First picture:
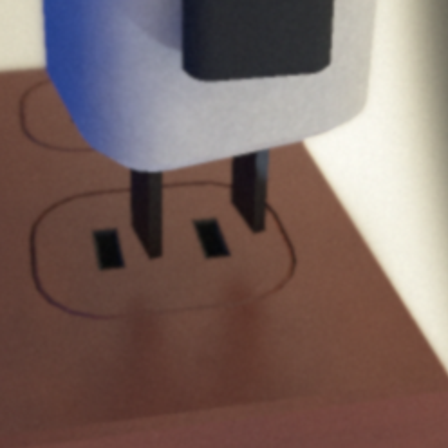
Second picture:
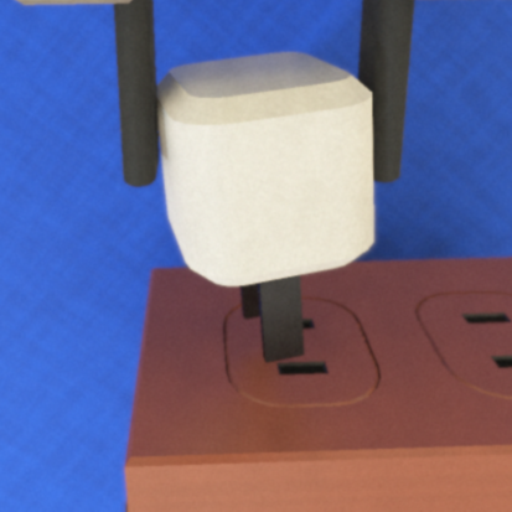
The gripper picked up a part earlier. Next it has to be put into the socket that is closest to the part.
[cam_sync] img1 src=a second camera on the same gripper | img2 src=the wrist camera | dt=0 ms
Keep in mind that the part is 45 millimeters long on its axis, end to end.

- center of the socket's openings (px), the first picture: (159, 243)
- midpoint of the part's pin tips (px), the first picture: (197, 231)
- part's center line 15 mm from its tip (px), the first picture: (199, 119)
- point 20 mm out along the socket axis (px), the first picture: (157, 95)
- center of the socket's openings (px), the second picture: (296, 345)
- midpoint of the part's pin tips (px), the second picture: (271, 335)
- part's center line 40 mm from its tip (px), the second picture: (255, 102)
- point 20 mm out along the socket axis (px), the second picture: (298, 240)
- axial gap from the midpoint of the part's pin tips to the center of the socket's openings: 4.6 mm
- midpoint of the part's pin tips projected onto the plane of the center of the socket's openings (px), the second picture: (271, 358)
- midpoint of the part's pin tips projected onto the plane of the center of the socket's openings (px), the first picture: (197, 264)
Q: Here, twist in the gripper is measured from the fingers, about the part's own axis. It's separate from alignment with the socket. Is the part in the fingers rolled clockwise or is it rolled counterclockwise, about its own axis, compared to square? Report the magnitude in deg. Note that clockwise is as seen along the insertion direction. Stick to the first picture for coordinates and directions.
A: counterclockwise, 11°
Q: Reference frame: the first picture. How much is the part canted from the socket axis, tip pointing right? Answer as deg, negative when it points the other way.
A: -1
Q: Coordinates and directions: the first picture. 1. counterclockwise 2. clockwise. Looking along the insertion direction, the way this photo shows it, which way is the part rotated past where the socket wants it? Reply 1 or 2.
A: 1
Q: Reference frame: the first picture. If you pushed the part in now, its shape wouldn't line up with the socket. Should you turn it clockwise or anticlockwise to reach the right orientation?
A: Turn it clockwise.
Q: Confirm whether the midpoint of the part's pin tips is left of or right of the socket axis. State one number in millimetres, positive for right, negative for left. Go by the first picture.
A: 4.5
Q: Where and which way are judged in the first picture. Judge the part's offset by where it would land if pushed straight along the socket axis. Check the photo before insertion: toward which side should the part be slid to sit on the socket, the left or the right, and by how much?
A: The left, 4.5 mm
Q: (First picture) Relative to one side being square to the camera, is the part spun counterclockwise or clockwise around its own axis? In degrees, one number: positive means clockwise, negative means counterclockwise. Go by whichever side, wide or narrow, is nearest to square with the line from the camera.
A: -24
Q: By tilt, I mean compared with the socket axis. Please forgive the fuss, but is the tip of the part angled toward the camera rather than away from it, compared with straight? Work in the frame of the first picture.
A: No
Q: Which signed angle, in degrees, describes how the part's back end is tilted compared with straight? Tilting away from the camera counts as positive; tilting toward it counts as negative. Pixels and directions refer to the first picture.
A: -4°
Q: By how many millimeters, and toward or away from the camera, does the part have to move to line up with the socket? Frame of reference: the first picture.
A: 4.0 mm away from the camera.
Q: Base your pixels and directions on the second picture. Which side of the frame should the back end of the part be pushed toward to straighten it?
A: Right
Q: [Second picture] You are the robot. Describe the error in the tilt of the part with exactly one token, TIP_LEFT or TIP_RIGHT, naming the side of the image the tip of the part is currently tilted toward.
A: TIP_RIGHT
